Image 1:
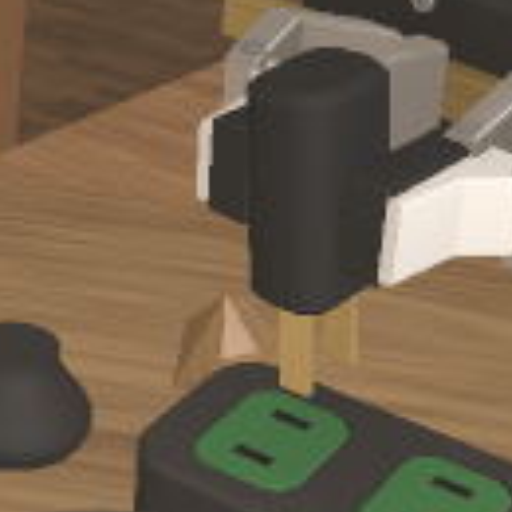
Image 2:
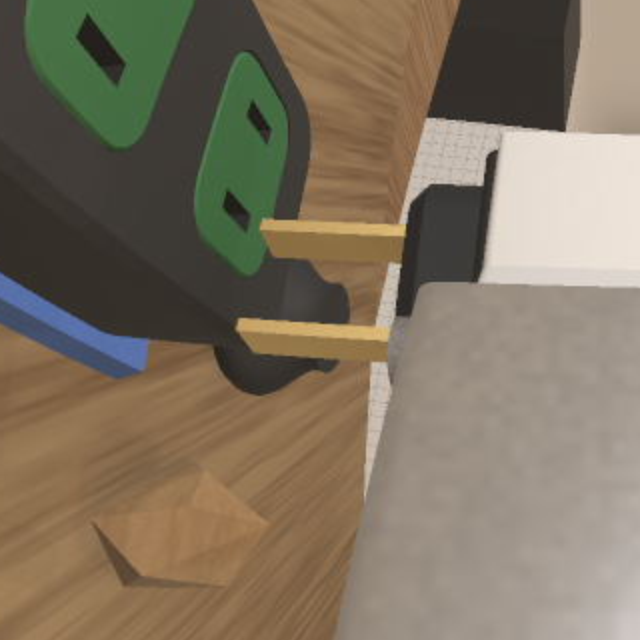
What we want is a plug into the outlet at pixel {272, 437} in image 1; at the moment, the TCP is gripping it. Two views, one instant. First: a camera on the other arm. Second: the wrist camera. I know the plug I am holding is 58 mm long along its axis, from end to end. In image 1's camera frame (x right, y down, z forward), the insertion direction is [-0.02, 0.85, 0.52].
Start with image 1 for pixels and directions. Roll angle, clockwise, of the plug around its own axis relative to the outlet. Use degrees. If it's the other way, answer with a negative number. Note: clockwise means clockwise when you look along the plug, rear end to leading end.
+8
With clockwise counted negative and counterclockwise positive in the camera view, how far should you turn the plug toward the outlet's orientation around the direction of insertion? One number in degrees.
+8°
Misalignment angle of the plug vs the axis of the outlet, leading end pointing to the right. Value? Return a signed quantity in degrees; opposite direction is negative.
+5
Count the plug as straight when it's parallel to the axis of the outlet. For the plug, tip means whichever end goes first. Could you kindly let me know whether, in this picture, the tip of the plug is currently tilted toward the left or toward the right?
The tip is tilted toward the right.
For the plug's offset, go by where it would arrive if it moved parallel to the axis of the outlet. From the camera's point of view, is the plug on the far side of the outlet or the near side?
The far side
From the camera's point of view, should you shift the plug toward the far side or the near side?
The near side
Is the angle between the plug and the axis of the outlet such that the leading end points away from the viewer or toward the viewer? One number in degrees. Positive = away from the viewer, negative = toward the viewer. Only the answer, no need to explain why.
-1
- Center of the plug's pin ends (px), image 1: (317, 375)
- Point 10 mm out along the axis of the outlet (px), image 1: (277, 389)
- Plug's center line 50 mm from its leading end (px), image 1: (318, 116)
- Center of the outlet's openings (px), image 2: (248, 165)
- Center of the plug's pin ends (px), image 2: (254, 285)
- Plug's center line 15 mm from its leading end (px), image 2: (378, 292)
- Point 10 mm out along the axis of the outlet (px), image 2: (320, 165)
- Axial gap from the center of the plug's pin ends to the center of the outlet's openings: 4.3 mm
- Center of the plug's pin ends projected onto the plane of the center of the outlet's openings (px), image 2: (222, 283)
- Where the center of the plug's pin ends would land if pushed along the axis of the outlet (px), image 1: (315, 395)
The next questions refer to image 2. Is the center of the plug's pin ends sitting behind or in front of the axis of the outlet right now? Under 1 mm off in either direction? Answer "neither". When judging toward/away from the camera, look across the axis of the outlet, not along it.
In front
